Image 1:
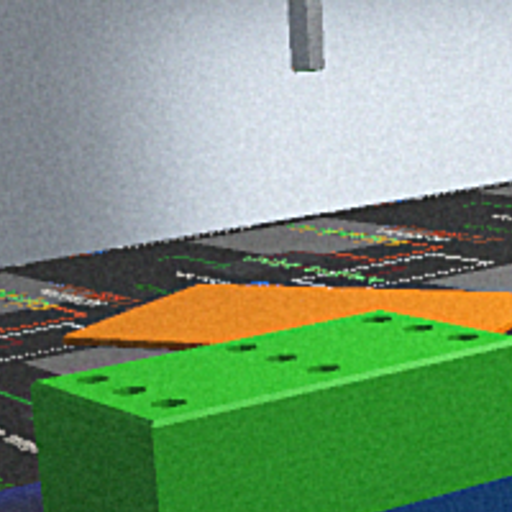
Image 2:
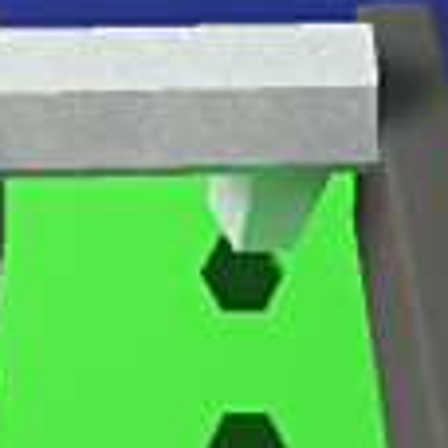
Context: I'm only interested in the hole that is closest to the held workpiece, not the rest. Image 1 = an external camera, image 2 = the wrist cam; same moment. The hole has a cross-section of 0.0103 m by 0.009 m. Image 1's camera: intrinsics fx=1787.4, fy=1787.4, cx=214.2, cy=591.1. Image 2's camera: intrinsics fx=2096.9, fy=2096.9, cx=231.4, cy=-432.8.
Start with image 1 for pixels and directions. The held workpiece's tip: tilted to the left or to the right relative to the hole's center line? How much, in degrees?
0 degrees
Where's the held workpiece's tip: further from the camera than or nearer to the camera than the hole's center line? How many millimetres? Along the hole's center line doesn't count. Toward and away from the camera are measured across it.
0.2 mm further
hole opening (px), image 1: (323, 368)
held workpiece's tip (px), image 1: (307, 70)
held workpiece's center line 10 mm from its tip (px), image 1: (305, 29)
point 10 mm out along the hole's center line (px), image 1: (321, 332)
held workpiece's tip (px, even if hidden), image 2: (263, 201)
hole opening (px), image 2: (242, 272)
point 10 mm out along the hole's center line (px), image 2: (245, 265)
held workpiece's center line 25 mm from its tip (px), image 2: (275, 162)
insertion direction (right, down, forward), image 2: [-0.02, 0.39, 0.92]
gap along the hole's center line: 77.4 mm
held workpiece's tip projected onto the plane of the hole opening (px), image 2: (240, 272)
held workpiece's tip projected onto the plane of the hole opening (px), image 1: (323, 368)
